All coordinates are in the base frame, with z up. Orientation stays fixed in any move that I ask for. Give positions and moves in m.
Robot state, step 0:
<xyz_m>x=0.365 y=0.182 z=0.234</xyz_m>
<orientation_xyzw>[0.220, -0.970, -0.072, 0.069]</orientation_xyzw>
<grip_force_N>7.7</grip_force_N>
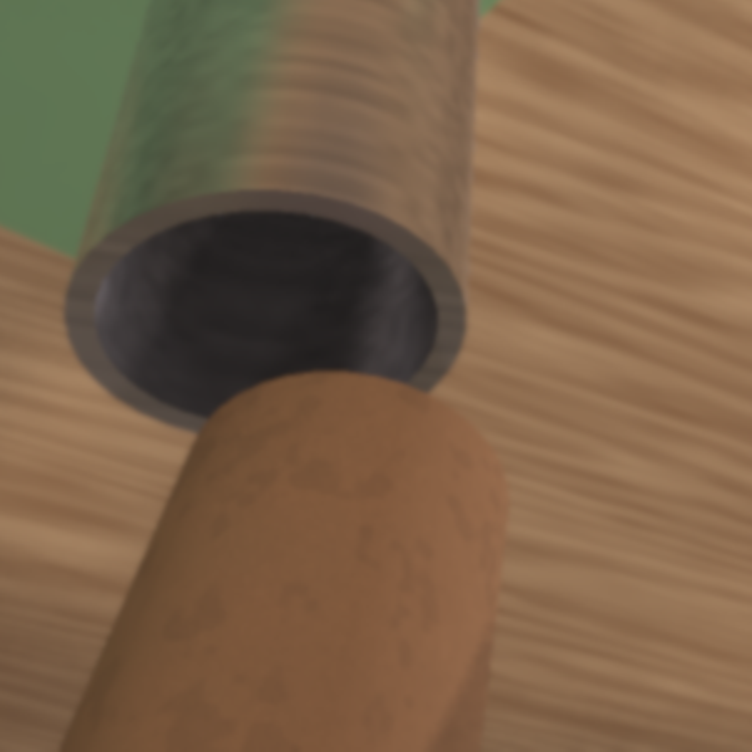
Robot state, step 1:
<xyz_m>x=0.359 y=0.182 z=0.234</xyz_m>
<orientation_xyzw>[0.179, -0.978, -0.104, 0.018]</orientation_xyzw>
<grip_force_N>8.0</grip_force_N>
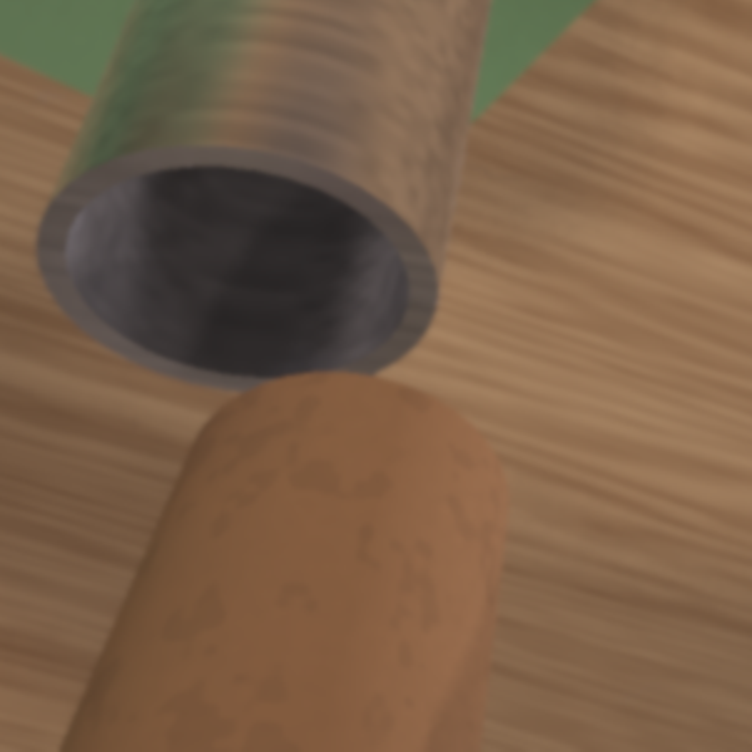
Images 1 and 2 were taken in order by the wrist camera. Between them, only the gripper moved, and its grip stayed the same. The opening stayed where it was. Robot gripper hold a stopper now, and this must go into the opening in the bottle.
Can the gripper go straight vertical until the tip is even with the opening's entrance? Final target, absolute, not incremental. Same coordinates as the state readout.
x=0.359 y=0.182 z=0.223
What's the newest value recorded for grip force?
8.0 N
